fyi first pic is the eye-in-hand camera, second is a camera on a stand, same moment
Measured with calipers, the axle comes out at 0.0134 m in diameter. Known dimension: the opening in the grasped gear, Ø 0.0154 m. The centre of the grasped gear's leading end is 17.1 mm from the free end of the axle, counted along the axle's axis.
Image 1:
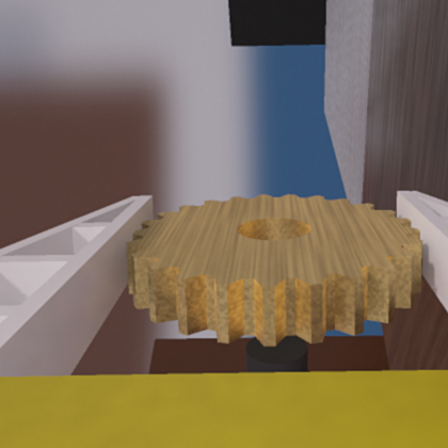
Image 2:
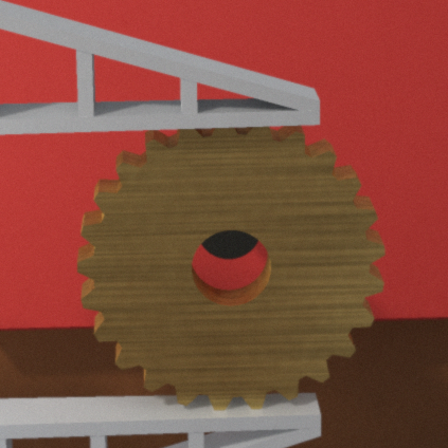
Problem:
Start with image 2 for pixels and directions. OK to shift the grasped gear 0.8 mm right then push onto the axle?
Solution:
Yes. It's already straight, so go ahead.

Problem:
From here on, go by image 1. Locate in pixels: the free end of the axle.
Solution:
(276,346)

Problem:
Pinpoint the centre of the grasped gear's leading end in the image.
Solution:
(274,273)

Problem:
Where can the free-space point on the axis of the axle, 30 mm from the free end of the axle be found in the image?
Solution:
(273,212)

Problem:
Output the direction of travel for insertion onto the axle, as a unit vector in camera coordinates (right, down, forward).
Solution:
[0.02, 0.99, 0.14]

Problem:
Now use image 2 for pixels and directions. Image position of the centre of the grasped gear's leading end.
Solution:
(228,253)

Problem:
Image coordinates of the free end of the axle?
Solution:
(229,228)

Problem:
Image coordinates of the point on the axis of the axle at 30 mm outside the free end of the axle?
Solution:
(236,273)

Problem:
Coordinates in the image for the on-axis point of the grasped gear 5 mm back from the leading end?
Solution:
(230,260)

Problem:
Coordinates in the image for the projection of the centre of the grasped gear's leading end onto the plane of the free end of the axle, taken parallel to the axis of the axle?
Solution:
(225,228)

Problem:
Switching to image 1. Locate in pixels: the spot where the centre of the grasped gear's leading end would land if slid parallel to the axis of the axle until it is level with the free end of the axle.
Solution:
(276,348)
